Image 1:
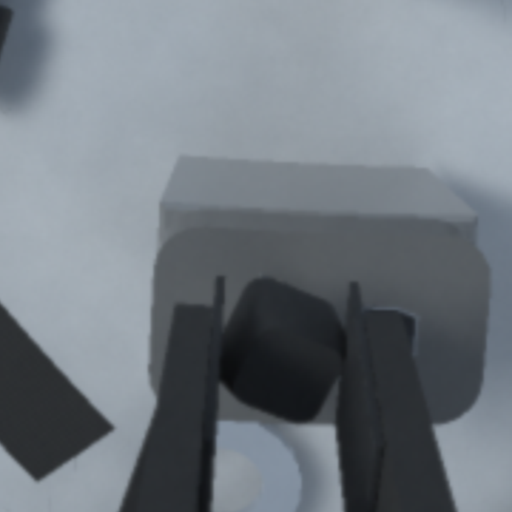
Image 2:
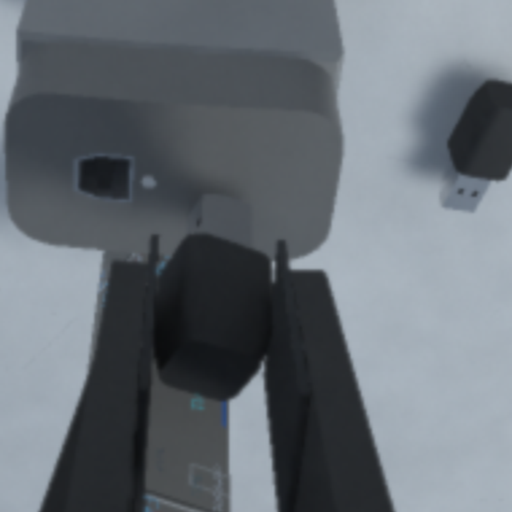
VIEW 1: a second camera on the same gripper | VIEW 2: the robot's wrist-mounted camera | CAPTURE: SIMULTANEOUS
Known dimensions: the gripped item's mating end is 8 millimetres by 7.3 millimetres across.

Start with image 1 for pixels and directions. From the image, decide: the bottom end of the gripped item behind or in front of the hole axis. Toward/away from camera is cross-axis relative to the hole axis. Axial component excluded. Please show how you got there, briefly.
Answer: Image 1: leading end at (272, 306), hole at (388, 335)
Image 2: leading end at (217, 213), hole at (103, 177)
Let g be the gap along the axis, d the offset away from image 1's camera, and s the offset to the right in image 1
s ≈ -14.7 mm
In image 1 it looks -10.2 mm out along the axis: 0.33 g + 0.94 d + 0.13 s = -10.2
In image 2 it looks 2.9 mm out along the axis: 0.66 g - 0.69 d + 0.29 s = 2.9
Solving: g = 1.2 mm, d = -9.2 mm
=> In front
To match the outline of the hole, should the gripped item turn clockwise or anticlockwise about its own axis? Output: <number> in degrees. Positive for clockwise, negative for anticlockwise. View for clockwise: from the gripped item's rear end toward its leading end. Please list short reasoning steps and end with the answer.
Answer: Across its leading end, its midline runs from (249, 296) to (296, 315)
Matched to the hole, that would run from (246, 304) to (298, 307)
So it's rolled about 22° clockwise
=> -22
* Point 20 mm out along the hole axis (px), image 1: (408, 380)
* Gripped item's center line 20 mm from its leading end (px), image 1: (281, 348)
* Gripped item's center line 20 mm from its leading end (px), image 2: (212, 310)
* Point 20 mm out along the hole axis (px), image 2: (89, 273)
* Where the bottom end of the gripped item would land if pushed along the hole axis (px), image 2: (217, 207)
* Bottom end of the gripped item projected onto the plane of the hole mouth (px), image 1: (272, 303)
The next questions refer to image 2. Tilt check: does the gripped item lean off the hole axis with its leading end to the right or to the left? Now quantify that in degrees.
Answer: 2° right
